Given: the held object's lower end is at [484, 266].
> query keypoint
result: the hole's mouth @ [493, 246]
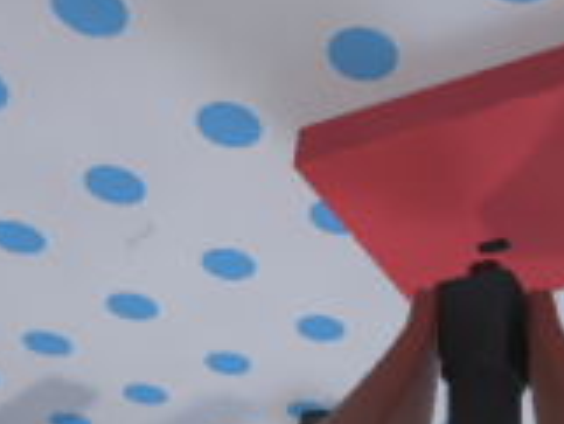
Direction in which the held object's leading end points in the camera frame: [0.00, -0.81, 0.59]
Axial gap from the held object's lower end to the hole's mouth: 8 mm
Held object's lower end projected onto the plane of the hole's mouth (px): [484, 229]
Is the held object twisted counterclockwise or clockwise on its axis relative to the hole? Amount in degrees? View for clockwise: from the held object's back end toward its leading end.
Unclear from this view: somewhere between 30° clockwise and 12° counterclockwise. I'd look again from closer, or from another side.
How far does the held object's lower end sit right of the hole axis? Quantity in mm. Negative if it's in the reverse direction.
-2
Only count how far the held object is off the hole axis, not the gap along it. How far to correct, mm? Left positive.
-2 mm
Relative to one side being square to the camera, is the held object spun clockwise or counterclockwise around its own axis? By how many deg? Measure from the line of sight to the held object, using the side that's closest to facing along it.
Can't tell exactly from this view: probably between 14° counterclockwise and 56° counterclockwise. I'd look again from closer, or from another side.
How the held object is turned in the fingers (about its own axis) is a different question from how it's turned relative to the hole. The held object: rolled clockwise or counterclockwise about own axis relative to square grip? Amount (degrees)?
Unclear from this view: probably between 4° clockwise and 38° counterclockwise. I'd look again from closer, or from another side.
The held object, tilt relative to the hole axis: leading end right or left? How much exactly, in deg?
0°
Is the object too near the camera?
Yes
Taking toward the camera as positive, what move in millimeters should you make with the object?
-5 mm
